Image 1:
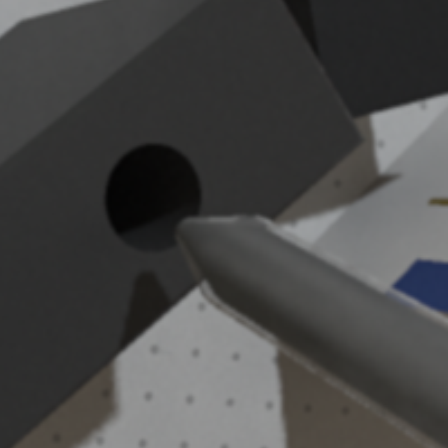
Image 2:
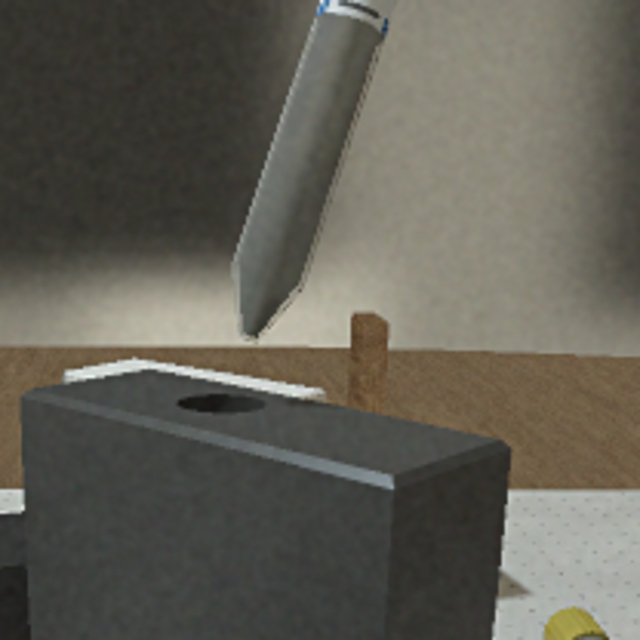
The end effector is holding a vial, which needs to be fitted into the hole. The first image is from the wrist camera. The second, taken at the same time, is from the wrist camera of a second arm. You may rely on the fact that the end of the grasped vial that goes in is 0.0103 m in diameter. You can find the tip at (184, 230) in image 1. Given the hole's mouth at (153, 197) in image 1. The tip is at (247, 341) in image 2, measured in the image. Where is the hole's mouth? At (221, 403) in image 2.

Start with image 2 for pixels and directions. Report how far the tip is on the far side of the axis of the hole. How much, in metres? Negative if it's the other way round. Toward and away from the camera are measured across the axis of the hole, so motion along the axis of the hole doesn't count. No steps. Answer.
-0.0004

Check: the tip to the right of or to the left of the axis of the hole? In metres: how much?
Right, 0.0033 m

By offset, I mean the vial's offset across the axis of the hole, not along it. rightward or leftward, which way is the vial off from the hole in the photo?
rightward

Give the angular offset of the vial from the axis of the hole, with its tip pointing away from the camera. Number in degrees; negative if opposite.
-13

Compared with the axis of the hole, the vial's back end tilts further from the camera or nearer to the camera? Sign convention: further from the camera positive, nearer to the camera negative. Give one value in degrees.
13

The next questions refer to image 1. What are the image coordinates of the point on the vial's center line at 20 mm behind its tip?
(311, 306)

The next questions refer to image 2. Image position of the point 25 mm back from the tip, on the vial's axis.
(302, 170)

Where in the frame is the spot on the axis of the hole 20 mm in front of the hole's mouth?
(224, 258)

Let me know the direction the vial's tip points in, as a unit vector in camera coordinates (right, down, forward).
[-0.30, 0.95, 0.08]

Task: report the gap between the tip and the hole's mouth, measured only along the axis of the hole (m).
0.0088 m

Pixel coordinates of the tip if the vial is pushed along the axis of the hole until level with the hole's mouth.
(245, 404)

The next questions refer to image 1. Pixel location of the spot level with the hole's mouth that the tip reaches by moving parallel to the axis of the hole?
(145, 226)

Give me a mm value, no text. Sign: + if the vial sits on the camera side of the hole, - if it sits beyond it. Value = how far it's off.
0.7

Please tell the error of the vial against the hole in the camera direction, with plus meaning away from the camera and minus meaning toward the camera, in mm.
-0.7 mm

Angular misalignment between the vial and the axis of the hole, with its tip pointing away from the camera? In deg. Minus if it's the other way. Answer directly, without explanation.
-11

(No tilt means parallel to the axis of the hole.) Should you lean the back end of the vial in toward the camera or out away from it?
toward
